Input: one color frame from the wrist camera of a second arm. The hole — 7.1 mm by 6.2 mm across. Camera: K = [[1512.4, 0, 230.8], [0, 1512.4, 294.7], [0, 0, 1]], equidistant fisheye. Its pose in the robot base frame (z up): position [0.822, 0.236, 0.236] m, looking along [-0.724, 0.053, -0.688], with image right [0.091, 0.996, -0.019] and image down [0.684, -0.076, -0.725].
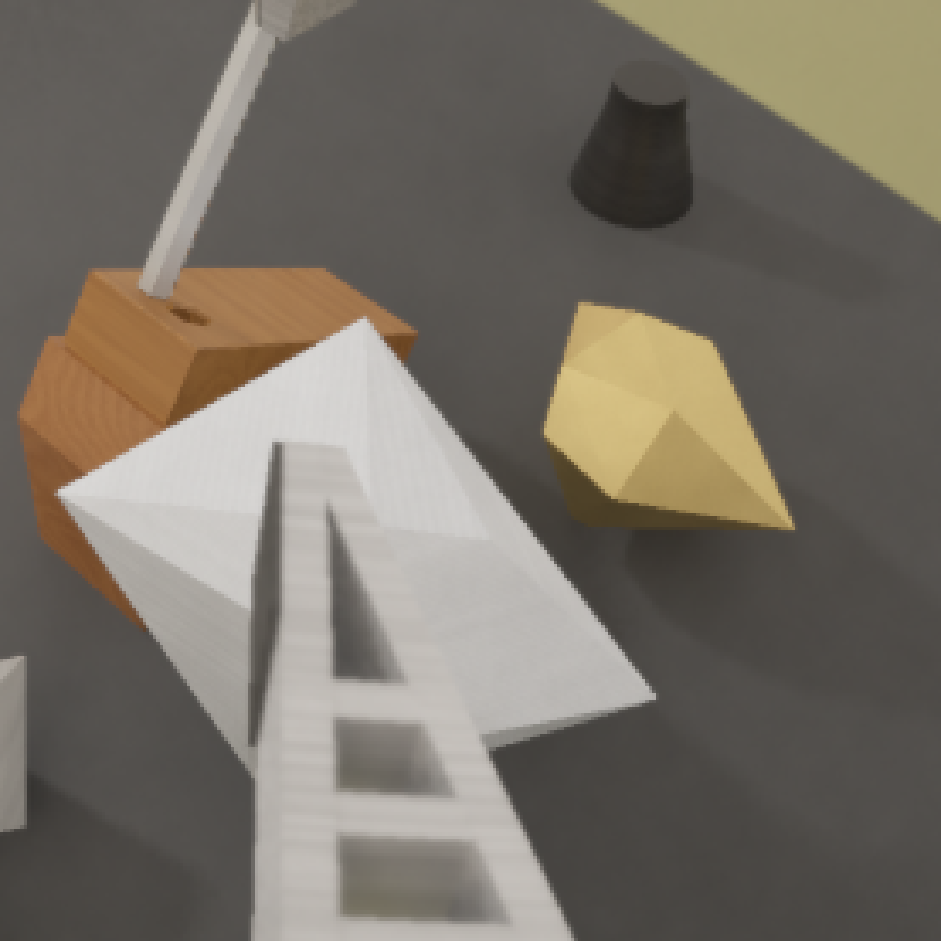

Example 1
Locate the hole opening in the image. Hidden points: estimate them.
(189, 314)

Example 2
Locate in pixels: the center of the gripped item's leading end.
(153, 292)

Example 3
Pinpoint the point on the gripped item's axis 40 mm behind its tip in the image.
(245, 69)

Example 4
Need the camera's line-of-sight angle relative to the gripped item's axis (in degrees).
71 degrees

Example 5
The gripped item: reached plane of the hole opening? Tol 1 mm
Yes

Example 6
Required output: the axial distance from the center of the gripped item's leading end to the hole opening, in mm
0.2 mm

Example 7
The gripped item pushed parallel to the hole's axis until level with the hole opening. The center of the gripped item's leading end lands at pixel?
(153, 293)

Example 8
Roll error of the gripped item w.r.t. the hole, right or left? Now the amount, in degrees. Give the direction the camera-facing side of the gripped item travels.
Hard to tell from this view: somewhere between 14 degrees left and 28 degrees right. I'd look again from closer, or from another side.

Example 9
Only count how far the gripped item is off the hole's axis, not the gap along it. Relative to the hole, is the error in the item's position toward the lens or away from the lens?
Away from the lens

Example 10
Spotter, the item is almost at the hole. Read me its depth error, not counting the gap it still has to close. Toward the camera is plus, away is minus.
-2.6 mm

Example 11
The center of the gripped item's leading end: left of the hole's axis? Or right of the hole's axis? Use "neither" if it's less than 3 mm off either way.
Left

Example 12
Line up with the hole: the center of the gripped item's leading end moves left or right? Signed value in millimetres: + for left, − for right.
-6.7

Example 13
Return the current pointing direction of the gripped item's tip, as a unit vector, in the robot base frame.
[0.34, -0.42, -0.84]

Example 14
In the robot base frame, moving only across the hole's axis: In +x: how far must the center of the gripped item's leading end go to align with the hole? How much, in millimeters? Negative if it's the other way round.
4.5

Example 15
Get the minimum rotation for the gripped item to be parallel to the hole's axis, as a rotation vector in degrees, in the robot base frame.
[0, 1, 0]

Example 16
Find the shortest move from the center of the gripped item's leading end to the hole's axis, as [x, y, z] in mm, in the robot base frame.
[4.5, 5.6, -1.0]

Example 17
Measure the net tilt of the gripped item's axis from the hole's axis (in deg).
1 degree
